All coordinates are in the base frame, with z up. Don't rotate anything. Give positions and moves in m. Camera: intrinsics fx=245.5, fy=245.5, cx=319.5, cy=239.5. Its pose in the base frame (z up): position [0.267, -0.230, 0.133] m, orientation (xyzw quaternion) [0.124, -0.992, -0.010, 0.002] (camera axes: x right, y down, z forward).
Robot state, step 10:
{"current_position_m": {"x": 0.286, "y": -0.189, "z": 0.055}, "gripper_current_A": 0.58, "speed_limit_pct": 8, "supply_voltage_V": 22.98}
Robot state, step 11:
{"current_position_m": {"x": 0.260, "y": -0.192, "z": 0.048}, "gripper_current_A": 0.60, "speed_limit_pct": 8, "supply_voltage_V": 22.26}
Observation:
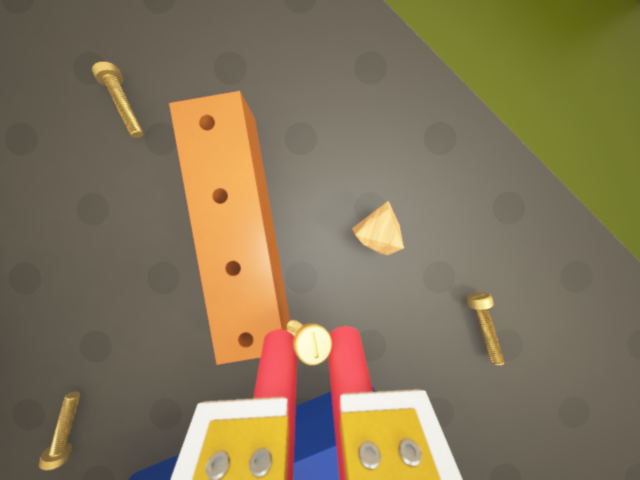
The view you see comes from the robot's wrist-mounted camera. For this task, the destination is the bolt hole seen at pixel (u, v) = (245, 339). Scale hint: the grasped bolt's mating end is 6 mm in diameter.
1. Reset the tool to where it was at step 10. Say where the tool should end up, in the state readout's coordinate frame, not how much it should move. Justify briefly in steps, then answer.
Now at {"x": 0.260, "y": -0.192, "z": 0.048}
Move by {"x": 0.026, "y": 0.003, "z": 0.007}
x: 0.260 + 0.026 = 0.286
y: -0.192 + 0.003 = -0.189
z: 0.048 + 0.007 = 0.055
Answer: {"x": 0.286, "y": -0.189, "z": 0.055}
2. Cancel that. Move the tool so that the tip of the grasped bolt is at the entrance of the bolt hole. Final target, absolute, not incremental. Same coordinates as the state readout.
{"x": 0.279, "y": -0.181, "z": 0.047}
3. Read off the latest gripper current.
0.60 A
